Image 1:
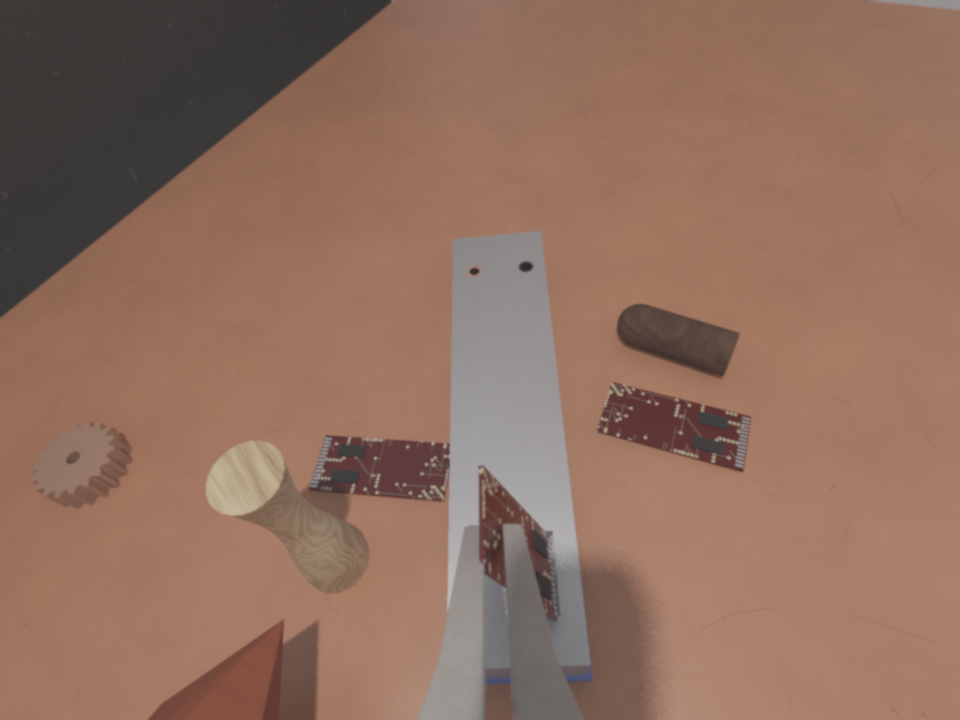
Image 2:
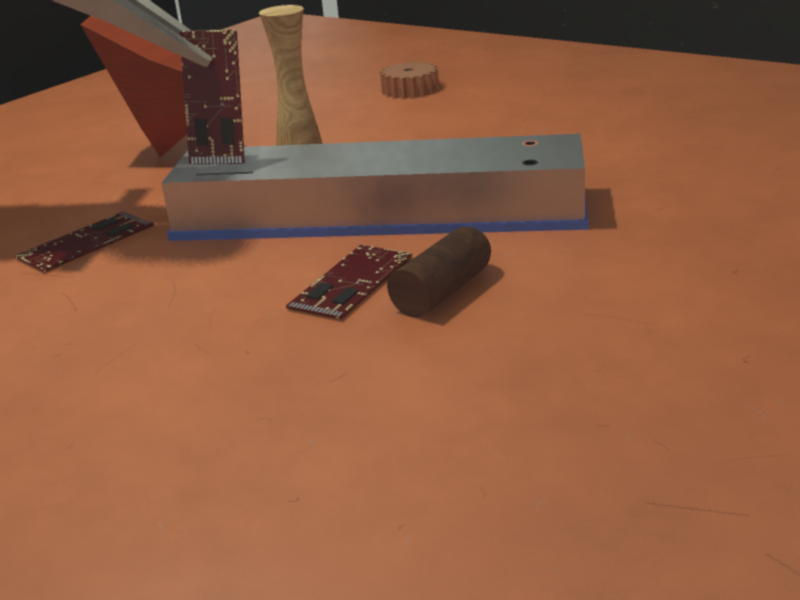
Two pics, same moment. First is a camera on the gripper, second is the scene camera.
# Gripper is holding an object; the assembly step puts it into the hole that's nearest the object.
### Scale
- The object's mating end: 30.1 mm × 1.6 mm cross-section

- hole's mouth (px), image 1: x=552, y=571
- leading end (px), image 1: x=552, y=577
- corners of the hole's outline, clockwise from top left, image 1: x=545, y=531, x=552, y=530, x=560, y=616, x=552, y=616
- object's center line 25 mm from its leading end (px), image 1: x=530, y=558
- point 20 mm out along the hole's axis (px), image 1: x=552, y=556
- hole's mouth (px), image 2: x=224, y=173
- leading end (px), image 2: x=216, y=164
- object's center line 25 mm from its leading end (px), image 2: x=213, y=116
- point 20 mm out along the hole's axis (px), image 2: x=218, y=137
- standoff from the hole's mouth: 5 mm
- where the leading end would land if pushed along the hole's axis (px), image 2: x=218, y=173
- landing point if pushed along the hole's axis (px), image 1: x=552, y=581
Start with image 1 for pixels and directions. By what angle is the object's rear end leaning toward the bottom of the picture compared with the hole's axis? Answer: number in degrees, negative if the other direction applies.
-1
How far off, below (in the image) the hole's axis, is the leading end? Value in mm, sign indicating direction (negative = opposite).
3
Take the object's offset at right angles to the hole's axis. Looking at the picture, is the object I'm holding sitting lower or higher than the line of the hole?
lower
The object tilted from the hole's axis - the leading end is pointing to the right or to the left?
right
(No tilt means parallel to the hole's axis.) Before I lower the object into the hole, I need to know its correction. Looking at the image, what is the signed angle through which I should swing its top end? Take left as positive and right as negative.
-16°
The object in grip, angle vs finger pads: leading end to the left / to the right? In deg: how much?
21° right
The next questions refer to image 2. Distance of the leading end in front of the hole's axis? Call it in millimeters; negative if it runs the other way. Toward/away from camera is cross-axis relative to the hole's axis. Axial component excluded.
-1
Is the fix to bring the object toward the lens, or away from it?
Toward the lens, 1 mm.
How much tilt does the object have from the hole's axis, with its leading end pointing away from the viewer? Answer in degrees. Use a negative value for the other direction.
-15
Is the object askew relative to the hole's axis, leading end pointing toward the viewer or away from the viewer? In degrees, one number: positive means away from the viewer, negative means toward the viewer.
-15
